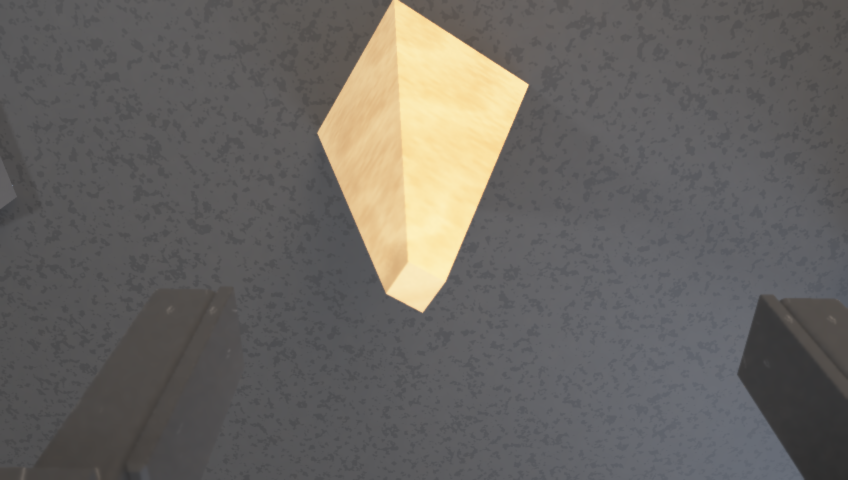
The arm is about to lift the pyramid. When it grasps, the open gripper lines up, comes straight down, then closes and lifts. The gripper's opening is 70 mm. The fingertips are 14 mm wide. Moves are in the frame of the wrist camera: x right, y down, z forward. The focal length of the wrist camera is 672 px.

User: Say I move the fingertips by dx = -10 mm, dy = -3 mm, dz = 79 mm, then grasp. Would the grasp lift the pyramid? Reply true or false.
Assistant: false

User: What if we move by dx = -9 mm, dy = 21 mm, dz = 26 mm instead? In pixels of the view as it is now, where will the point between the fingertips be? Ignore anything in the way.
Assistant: [426, 430]

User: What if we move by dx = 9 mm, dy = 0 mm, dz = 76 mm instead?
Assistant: [498, 289]

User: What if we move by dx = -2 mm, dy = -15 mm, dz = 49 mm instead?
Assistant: [462, 230]

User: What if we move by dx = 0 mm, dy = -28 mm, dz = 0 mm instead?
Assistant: [493, 131]

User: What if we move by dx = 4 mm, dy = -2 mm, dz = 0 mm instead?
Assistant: [519, 316]

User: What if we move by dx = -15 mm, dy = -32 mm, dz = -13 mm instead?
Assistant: [375, 74]

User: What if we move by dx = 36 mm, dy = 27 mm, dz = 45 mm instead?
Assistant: [648, 435]
